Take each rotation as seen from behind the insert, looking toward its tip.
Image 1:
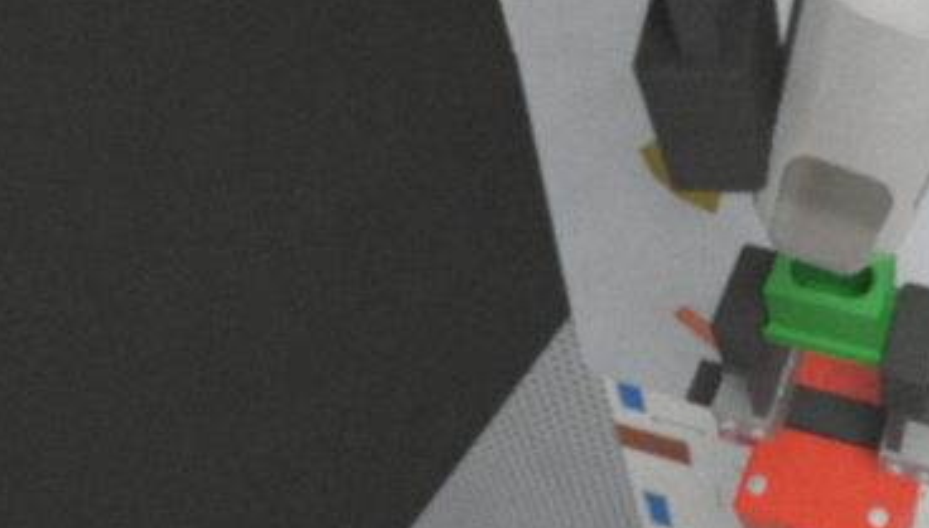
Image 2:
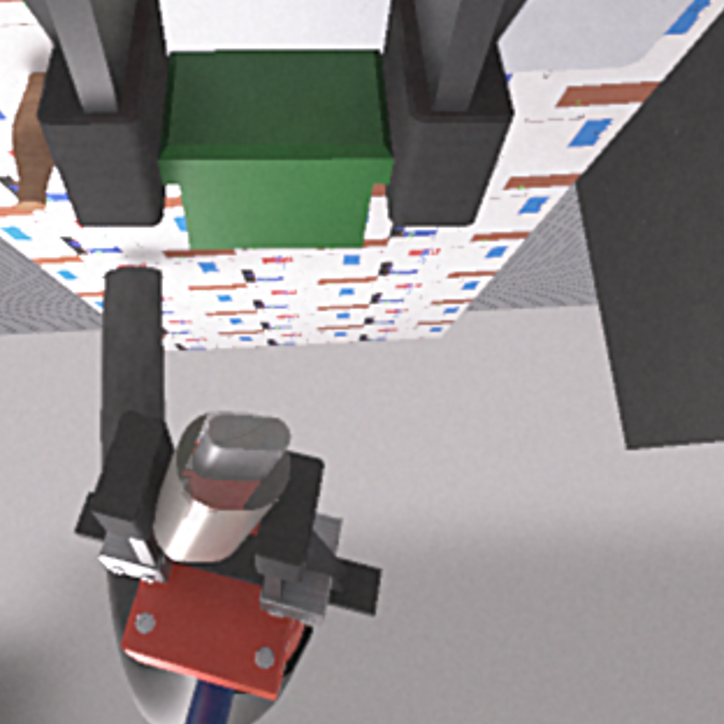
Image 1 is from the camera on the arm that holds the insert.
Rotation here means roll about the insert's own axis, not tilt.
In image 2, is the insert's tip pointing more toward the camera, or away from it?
toward
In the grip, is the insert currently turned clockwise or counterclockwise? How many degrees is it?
15 deg clockwise
